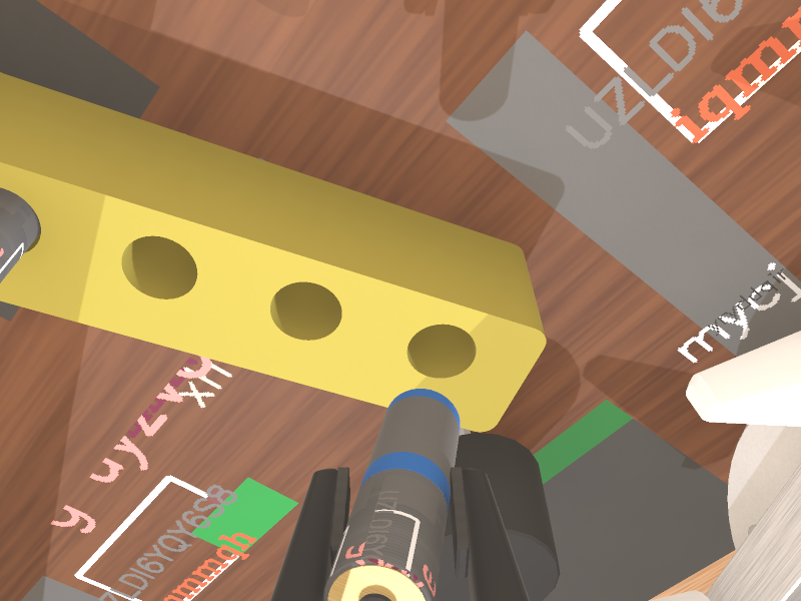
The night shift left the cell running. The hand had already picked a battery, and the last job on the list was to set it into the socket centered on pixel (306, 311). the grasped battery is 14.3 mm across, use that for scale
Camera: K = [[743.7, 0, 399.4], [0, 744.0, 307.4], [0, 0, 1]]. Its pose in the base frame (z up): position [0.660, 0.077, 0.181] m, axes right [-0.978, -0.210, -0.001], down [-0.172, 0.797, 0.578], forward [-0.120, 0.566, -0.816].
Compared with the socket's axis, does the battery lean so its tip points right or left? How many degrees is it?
10° right
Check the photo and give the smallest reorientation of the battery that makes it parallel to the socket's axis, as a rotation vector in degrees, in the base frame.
[-14, -11, 0]
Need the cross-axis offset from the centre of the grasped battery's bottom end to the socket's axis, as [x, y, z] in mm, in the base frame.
[25.3, 2.0, 0.0]
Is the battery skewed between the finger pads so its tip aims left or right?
right
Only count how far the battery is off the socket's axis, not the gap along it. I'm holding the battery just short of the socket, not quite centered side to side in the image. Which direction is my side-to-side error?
Rightward.
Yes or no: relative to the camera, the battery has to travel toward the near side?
Yes
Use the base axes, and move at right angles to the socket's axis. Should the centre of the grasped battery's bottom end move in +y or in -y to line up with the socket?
+y
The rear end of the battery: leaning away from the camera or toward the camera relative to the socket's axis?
toward
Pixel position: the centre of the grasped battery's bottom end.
(422, 421)
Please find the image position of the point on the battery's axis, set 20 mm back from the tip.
(408, 479)
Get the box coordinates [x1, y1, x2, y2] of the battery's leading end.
[385, 387, 460, 454]
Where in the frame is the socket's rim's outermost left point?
(270, 309)
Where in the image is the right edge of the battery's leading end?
(460, 427)
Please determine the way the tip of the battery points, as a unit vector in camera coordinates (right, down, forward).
[0.15, -0.33, 0.93]
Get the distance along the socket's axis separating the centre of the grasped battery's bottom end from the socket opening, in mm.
31.1
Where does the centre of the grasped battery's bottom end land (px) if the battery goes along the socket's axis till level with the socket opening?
(419, 324)
